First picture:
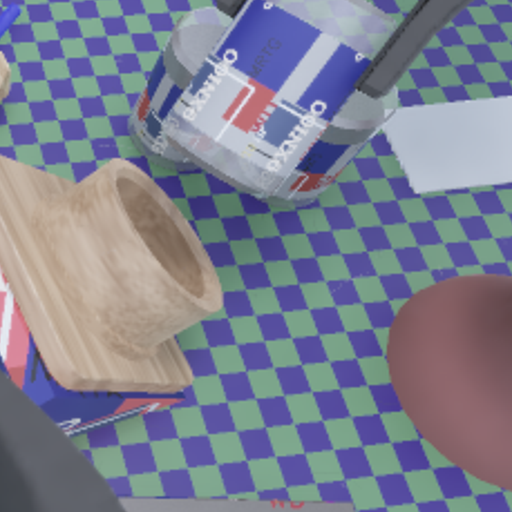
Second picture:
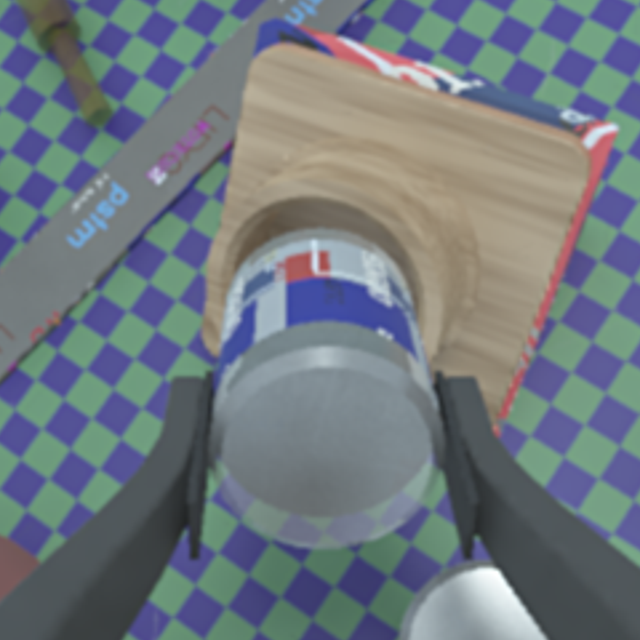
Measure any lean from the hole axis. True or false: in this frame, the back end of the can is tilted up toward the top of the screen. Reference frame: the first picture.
True
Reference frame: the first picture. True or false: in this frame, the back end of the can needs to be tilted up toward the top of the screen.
False
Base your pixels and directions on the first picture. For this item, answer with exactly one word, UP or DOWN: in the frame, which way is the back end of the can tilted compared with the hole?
UP
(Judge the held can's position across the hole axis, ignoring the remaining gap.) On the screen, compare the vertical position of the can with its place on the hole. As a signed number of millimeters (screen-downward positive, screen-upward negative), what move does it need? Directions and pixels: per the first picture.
+9 mm
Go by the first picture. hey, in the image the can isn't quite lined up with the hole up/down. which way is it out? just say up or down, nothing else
up
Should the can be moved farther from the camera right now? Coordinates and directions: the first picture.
Yes
